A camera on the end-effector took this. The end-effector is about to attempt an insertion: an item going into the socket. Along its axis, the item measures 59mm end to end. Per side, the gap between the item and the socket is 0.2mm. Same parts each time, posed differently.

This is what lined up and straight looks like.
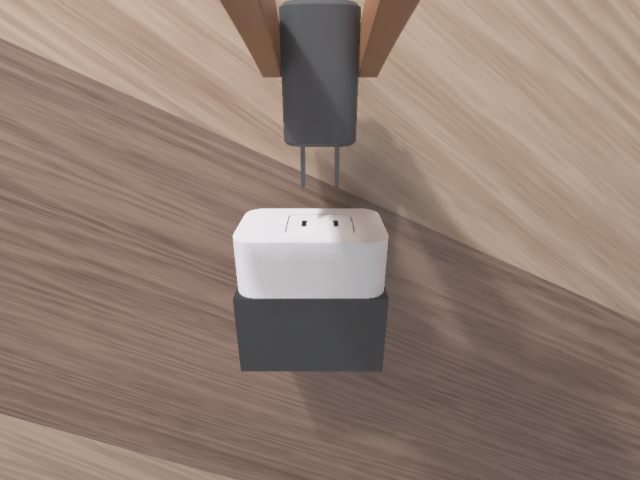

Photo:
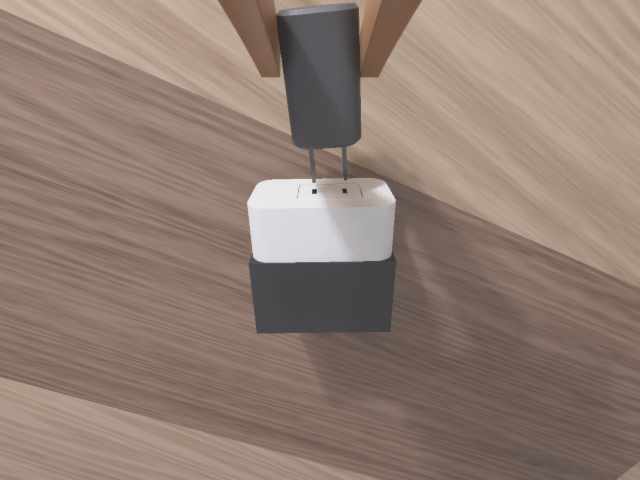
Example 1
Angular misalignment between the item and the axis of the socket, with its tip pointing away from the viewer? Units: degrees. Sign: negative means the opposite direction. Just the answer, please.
9.5
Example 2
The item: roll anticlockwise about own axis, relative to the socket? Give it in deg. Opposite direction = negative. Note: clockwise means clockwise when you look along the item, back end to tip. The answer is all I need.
0.0
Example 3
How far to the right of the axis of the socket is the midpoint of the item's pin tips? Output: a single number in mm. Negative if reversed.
0
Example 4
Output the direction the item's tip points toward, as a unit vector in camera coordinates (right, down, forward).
[0.08, 0.82, 0.57]

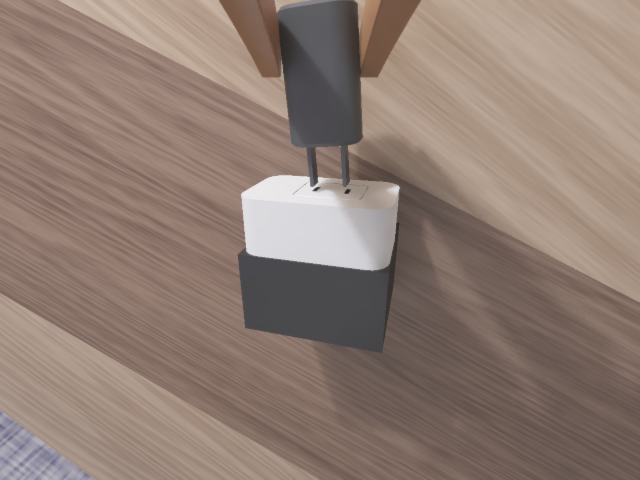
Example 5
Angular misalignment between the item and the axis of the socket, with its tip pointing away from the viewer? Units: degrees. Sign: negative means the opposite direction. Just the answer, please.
-0.1
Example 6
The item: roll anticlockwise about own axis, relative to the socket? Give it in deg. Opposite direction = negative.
0.2
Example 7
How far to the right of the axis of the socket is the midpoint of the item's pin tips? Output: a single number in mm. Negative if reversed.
-1
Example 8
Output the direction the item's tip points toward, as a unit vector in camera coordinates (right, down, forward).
[0.09, 0.92, 0.39]

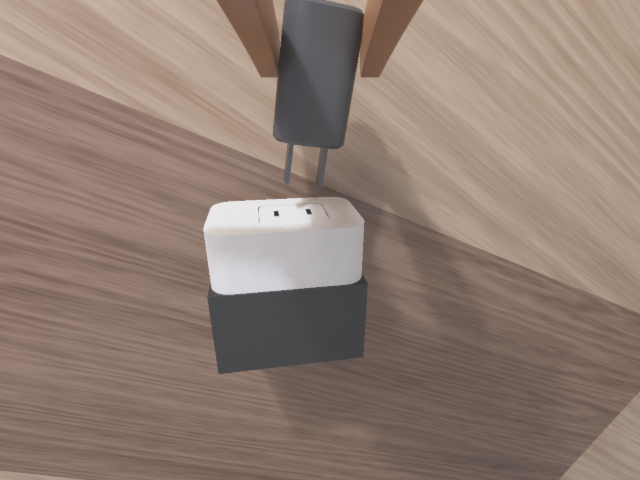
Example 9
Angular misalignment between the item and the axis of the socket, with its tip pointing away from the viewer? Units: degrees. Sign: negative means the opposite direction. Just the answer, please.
0.9
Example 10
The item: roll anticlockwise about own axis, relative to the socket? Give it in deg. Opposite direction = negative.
1.7
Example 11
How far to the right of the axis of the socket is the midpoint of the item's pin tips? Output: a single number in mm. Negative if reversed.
4
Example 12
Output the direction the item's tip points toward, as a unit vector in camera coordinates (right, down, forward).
[-0.14, 0.91, 0.40]
